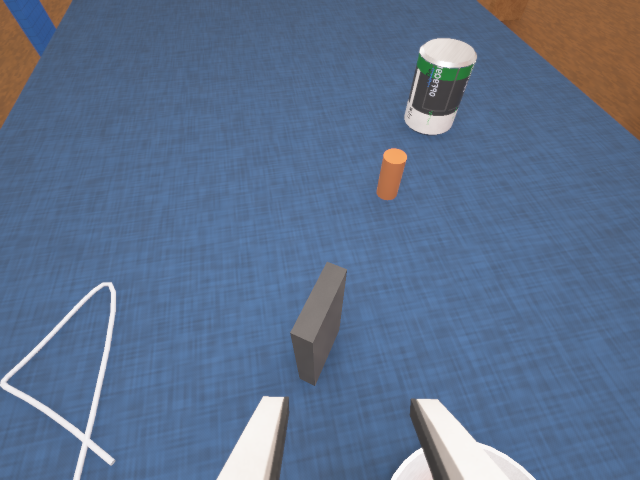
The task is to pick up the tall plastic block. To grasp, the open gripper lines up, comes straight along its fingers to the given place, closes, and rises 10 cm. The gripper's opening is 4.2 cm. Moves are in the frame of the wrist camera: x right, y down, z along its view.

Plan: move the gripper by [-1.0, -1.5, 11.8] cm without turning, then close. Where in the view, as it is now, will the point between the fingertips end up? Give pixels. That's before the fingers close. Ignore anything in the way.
[320, 300]

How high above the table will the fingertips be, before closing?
11.0 cm

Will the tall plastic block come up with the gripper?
Yes.
